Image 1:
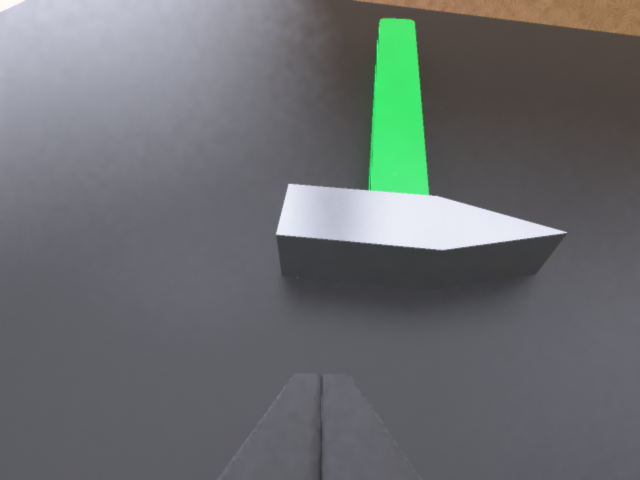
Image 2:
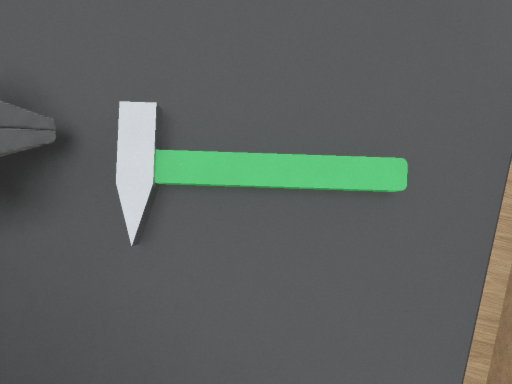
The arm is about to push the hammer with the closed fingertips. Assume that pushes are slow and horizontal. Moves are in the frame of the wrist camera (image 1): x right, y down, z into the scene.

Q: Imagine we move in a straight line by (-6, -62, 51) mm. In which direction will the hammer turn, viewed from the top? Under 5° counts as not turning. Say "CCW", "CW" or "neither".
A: CW

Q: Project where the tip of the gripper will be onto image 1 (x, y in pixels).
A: (306, 176)

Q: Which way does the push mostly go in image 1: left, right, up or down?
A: up

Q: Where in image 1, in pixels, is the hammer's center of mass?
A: (389, 220)
